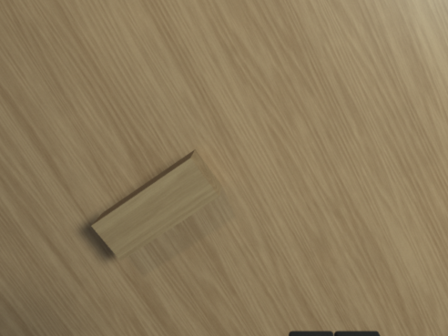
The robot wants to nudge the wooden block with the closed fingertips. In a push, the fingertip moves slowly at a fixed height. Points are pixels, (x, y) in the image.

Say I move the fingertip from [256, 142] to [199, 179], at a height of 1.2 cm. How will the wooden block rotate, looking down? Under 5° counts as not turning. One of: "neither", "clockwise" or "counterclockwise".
neither
